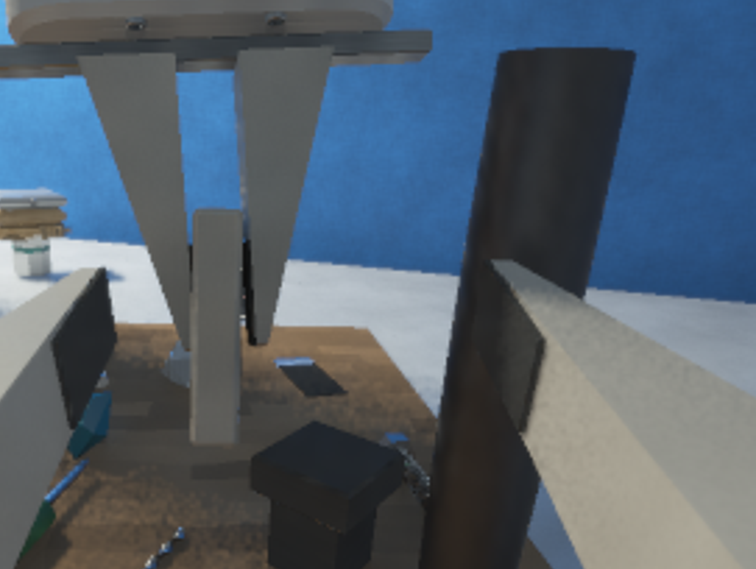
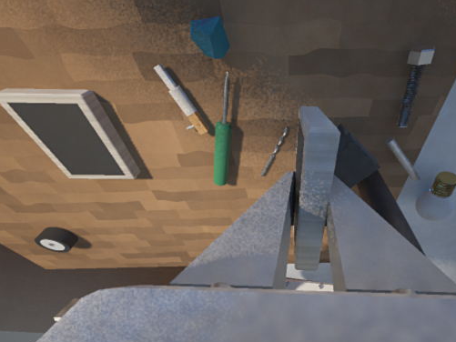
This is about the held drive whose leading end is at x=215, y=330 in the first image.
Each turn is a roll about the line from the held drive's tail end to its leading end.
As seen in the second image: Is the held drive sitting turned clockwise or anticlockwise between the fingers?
anticlockwise

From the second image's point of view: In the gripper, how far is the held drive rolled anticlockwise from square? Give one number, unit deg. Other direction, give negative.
+4.8

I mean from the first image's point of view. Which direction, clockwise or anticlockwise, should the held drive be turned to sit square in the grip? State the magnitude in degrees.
anticlockwise, 4.8 degrees

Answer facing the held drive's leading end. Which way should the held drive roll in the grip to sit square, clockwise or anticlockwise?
anticlockwise
